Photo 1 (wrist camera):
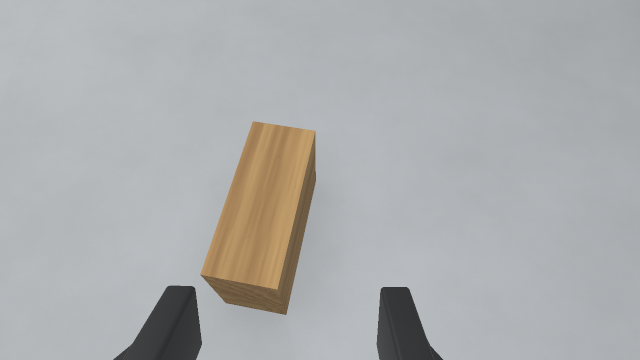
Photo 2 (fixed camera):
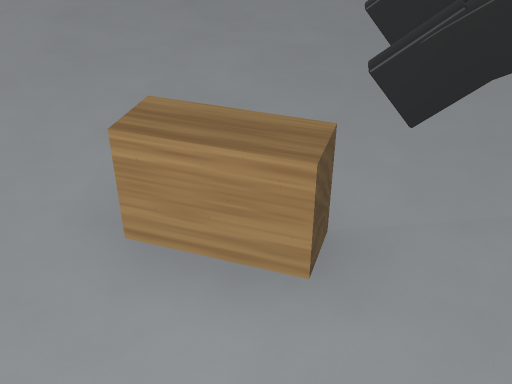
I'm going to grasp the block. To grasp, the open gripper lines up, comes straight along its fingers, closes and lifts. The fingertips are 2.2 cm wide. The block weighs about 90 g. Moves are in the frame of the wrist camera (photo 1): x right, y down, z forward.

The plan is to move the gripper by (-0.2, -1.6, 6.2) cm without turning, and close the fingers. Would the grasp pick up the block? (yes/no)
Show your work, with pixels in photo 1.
Open fingertips: (232, 240) and (355, 241)
Their height above the table: 3.3 cm
Way in: a finger hits the block at (216, 277).
Answer: no
